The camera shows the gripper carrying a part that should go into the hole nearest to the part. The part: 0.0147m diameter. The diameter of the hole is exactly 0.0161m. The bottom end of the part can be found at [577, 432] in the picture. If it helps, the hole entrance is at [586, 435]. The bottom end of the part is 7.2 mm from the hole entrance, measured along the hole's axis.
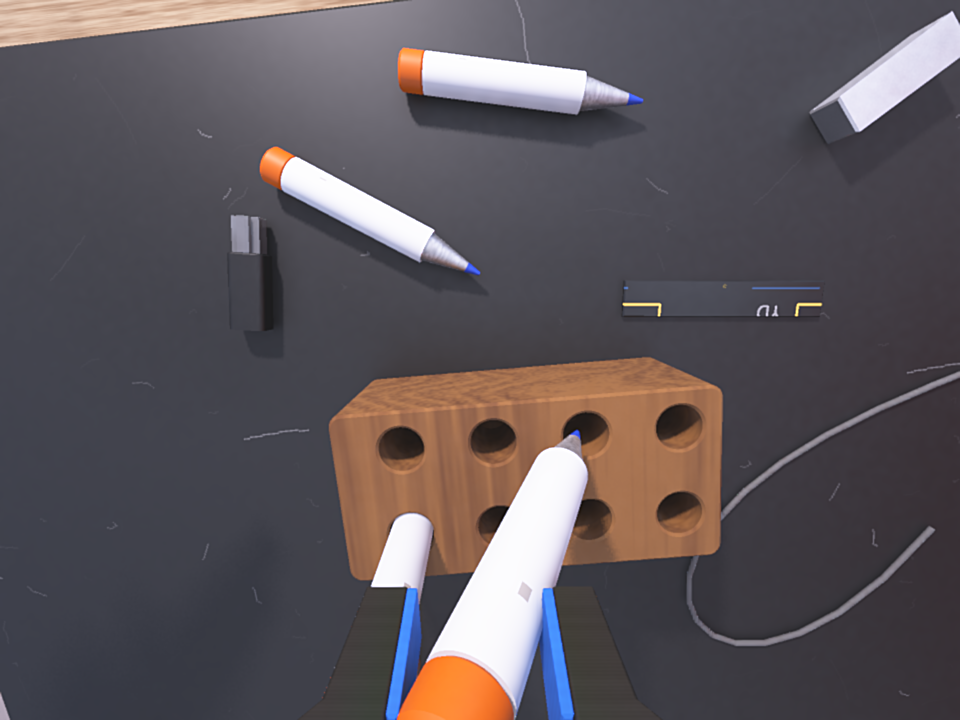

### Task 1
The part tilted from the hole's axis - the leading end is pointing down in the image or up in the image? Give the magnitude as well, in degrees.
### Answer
7° up
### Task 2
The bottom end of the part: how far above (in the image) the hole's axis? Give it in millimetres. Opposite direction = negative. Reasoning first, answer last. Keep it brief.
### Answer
Leading end at [577, 432], hole at [586, 435]
Gap along the axis ≈ 7.2 mm
Pushed straight in, it lands at [572, 425]
Its miss has a component of 10.1 px up in the image
Scale that way ≈ 2.79 px/mm
Offset = 10.1 / 2.79 = 3.6 mm
So: 3.6
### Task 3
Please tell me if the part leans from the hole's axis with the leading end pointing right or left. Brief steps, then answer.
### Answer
Leading end at [577, 432]
50 mm back along its center line: [536, 529]
If it were straight, that would be at [629, 513]
The difference has a component of 87.0 px left
At about 4.6 px/mm, that's 87.0 / 4.6 = 18.9 mm
Its back end leans asin(18.9 / 50) = 22° that way, so its leading end points right
So: Right
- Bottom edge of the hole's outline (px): [585, 457]
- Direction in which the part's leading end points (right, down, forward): [0.38, -0.28, 0.88]
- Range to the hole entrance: 15.5 cm
